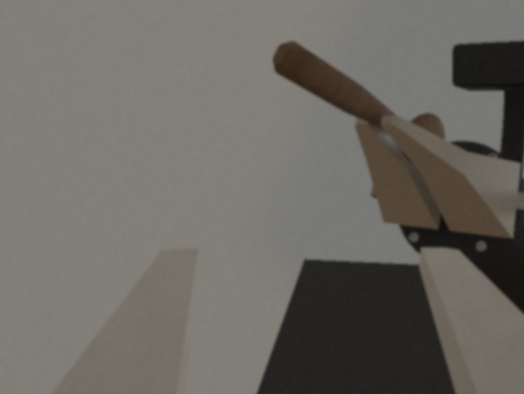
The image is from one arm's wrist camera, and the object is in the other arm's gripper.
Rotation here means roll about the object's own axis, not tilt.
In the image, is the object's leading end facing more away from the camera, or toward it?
toward

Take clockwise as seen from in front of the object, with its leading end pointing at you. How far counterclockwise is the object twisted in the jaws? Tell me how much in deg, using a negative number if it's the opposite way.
-21
